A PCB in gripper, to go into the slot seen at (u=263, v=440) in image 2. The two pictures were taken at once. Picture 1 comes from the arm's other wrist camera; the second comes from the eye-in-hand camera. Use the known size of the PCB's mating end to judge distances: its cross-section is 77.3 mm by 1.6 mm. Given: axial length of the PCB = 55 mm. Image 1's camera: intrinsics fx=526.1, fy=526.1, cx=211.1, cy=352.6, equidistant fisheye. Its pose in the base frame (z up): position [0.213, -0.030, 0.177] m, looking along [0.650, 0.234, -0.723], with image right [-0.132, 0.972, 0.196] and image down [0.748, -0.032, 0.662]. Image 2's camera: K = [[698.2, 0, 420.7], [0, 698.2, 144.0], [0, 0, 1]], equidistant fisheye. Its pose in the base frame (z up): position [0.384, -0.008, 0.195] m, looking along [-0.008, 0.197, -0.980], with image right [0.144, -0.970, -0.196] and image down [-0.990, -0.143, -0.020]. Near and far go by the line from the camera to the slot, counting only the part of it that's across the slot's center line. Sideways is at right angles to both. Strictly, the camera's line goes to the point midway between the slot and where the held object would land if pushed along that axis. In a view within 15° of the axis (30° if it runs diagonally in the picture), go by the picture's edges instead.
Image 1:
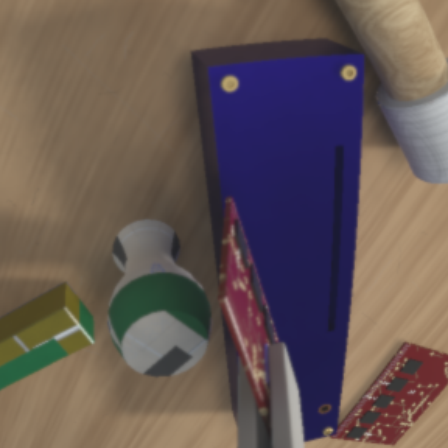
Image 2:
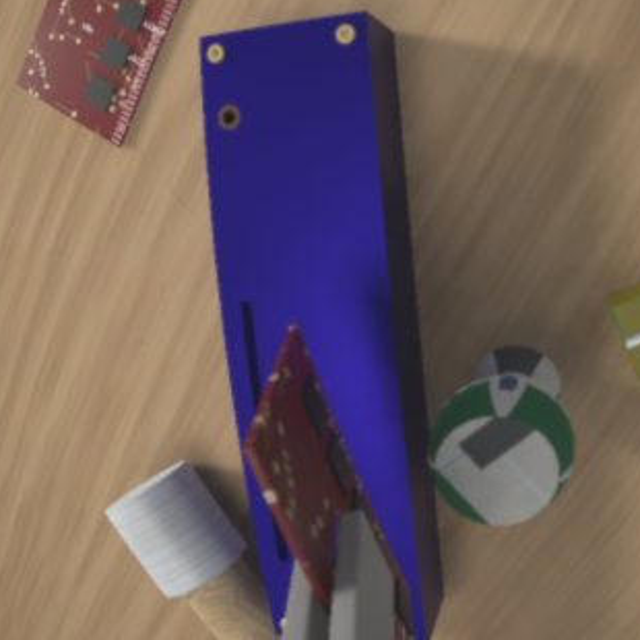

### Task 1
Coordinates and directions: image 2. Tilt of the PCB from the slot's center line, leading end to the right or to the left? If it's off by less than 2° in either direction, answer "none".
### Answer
Left

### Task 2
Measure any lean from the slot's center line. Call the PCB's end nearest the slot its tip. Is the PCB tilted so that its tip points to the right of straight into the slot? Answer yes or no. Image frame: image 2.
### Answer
no

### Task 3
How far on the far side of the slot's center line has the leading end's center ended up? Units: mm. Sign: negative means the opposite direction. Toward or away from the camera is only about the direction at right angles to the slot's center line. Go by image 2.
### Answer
-24.5

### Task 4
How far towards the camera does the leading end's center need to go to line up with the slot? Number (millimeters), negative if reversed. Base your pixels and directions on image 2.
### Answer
-24.5

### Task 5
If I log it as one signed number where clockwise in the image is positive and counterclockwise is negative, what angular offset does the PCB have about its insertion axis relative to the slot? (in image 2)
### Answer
-12.2°

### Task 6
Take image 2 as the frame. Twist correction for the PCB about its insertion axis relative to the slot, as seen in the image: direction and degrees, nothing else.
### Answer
clockwise 12.2°
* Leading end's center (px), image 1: (265, 307)
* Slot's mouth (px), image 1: (336, 248)
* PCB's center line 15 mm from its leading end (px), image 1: (267, 335)
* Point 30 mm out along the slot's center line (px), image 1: (371, 297)
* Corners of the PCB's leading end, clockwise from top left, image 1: (227, 202), (233, 201), (294, 392), (289, 393)
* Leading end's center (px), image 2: (354, 471)
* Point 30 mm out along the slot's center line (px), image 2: (213, 484)
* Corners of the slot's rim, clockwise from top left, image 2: (240, 302), (250, 302), (288, 560), (279, 559)
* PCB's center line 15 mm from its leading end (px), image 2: (351, 506)
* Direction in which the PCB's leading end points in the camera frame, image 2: [-0.05, -0.07, 1.00]
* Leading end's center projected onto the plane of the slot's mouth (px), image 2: (378, 436)
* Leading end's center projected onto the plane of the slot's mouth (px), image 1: (248, 269)

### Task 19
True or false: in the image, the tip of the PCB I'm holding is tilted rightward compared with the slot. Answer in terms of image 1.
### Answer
True

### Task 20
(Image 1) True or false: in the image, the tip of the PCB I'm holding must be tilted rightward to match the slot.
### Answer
False
